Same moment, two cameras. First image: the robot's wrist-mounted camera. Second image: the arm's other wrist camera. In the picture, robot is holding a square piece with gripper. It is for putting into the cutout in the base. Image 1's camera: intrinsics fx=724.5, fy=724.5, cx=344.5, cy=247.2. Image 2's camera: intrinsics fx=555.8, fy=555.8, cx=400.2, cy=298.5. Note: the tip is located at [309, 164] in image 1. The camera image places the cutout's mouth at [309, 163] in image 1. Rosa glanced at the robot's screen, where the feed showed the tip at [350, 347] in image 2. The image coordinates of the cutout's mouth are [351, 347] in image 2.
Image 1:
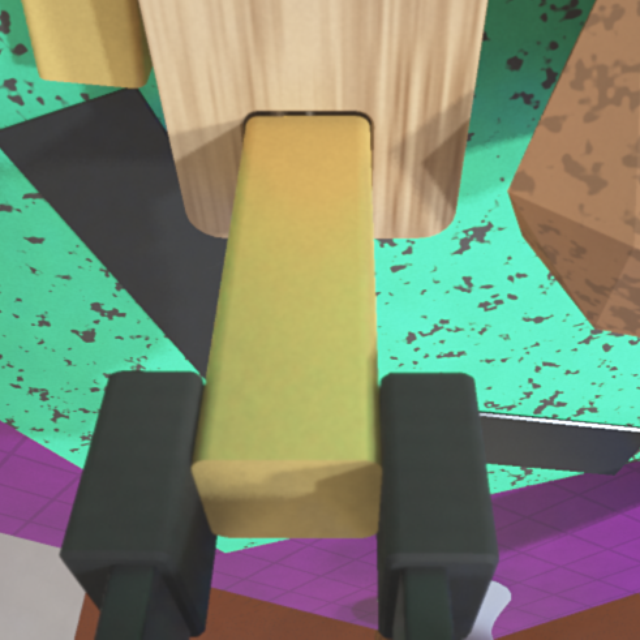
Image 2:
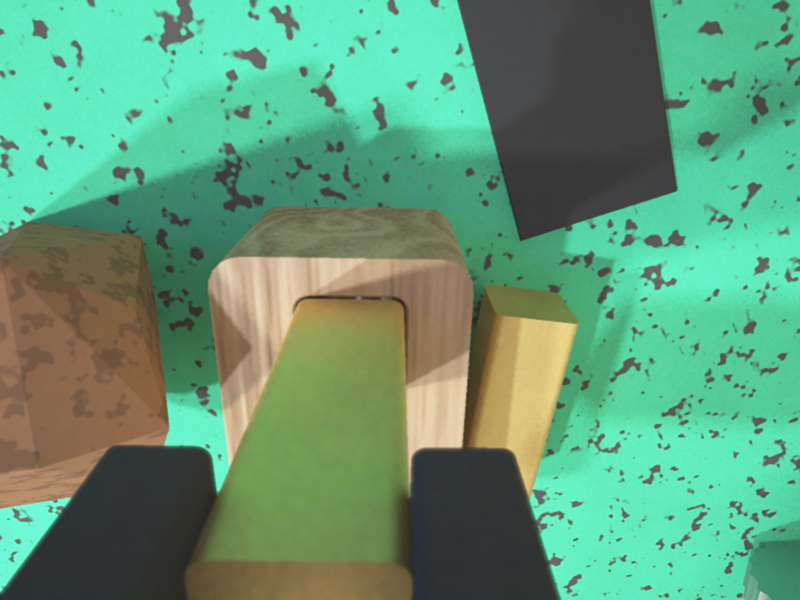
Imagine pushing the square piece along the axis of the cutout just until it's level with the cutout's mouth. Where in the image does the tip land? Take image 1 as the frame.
[309, 164]

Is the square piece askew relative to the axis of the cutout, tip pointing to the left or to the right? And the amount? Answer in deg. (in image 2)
0°

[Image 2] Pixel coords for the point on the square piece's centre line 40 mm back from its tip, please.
[321, 528]

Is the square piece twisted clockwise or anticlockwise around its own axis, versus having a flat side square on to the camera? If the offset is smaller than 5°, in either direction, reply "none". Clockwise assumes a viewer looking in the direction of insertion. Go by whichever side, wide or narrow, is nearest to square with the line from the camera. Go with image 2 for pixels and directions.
Anticlockwise

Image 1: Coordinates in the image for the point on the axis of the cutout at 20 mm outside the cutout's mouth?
[302, 262]

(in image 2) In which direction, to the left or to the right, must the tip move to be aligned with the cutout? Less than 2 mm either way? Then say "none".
none

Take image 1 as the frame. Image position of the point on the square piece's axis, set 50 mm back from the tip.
[292, 482]

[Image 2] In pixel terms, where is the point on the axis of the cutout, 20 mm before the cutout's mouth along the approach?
[341, 415]

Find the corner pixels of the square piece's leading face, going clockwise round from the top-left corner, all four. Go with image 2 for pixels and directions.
[295, 298], [404, 300], [401, 393], [301, 391]

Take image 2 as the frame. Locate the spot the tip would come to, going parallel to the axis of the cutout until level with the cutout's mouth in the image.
[350, 347]

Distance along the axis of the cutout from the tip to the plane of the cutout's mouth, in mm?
0.2 mm
